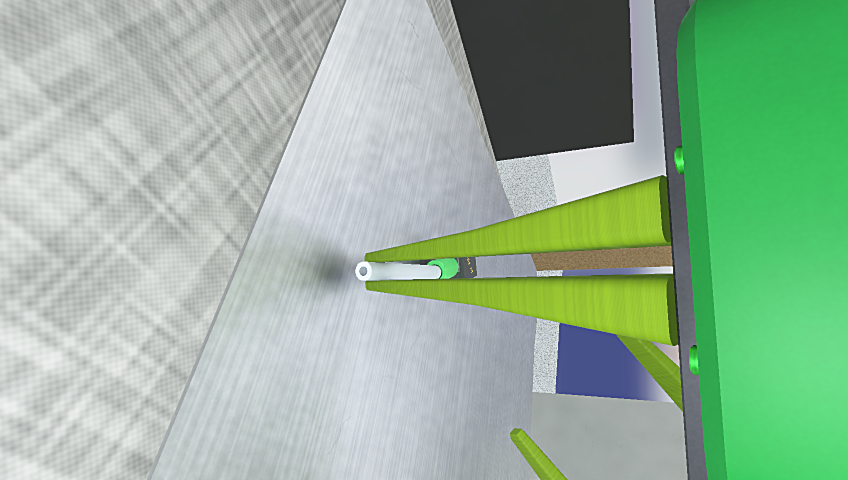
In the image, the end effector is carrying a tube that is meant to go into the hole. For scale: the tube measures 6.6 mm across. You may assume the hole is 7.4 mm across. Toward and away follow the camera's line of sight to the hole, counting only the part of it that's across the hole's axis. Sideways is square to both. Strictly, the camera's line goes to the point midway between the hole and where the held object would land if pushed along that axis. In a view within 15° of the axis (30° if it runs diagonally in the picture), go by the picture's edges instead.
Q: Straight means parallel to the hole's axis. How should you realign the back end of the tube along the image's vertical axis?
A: Tilt it down
